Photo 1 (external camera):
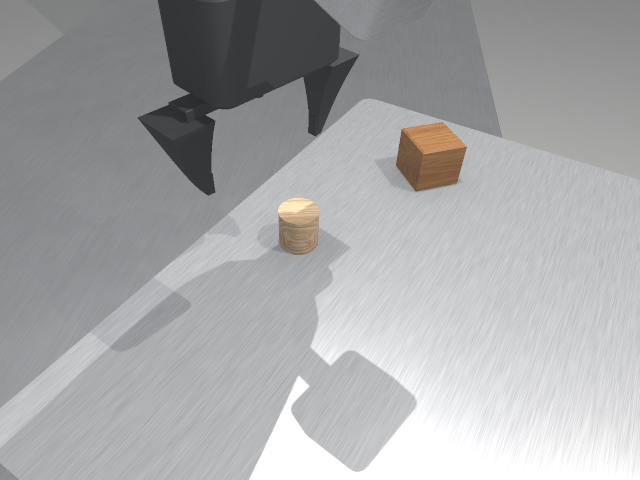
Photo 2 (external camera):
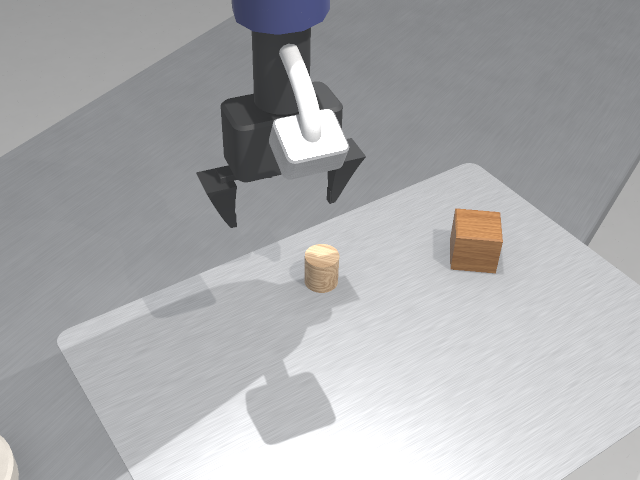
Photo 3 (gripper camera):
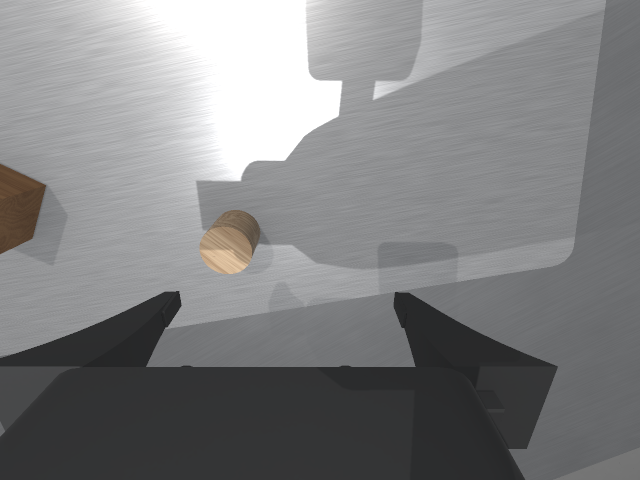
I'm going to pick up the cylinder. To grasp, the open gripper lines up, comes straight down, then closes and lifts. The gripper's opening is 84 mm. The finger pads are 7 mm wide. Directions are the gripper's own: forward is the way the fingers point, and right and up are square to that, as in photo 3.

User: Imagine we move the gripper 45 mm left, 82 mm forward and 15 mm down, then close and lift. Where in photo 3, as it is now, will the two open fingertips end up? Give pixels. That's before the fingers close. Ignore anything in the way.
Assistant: [161, 246] and [293, 247]

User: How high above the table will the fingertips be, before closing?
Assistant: 28 mm

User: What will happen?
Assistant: It's held firmly, and lifts cleanly.
